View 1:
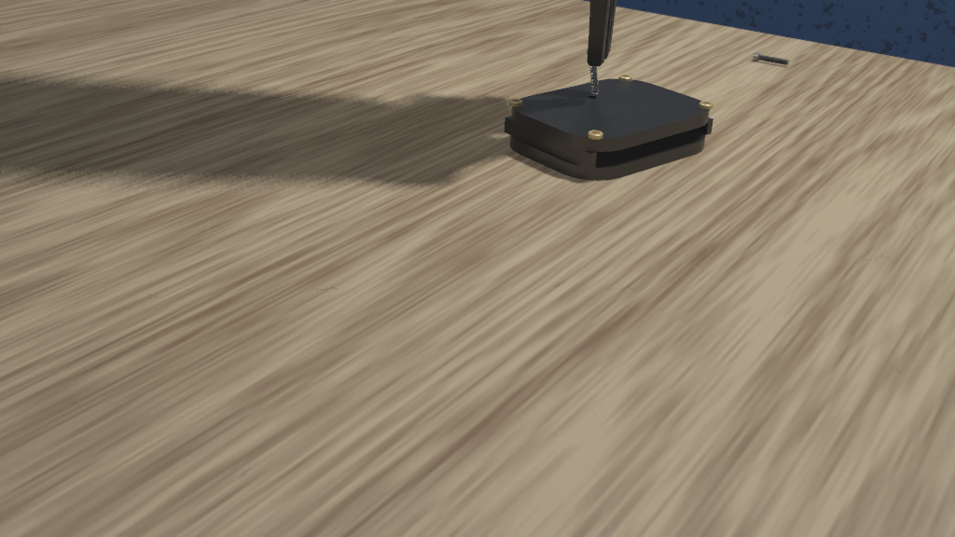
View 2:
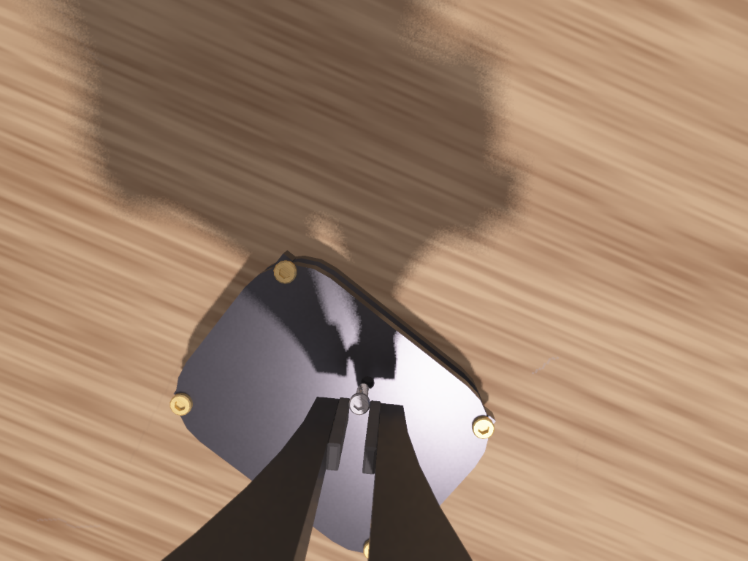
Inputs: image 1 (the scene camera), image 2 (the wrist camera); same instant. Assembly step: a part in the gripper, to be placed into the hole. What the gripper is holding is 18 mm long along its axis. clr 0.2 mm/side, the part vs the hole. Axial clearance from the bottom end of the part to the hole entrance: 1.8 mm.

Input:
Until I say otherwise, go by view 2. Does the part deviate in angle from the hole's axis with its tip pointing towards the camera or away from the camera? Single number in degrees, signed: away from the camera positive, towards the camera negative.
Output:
9
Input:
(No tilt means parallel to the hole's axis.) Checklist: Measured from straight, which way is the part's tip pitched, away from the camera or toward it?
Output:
The tip is pitched 9° away from the camera.
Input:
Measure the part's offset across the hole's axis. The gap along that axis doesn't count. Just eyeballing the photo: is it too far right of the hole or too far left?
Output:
It's too far left.
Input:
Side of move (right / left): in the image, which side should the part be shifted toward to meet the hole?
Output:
Right
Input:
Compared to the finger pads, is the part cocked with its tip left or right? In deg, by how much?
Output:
0°
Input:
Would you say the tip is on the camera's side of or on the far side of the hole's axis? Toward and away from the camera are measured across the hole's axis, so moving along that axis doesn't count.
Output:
far side
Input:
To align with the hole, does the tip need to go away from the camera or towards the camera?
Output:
towards
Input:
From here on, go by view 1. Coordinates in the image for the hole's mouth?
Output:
(592, 96)
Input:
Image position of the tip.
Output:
(595, 93)
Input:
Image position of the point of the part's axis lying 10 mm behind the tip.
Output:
(593, 69)
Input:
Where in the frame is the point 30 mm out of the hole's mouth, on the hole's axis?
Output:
(599, 22)
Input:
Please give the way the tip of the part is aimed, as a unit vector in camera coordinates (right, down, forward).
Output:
[0.12, 0.90, 0.42]
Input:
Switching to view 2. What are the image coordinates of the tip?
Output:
(363, 389)
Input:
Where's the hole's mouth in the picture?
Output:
(367, 382)
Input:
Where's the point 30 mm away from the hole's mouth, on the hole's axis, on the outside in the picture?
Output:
(360, 431)
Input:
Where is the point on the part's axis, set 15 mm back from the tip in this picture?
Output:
(360, 401)
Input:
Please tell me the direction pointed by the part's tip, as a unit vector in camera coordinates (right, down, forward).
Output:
[0.03, -0.02, 1.00]
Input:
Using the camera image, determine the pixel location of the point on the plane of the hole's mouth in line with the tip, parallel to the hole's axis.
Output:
(363, 386)
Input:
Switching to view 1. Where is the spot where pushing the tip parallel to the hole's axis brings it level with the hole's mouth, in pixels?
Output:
(594, 97)
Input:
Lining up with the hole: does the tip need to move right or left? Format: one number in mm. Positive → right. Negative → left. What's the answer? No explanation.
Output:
-1.0
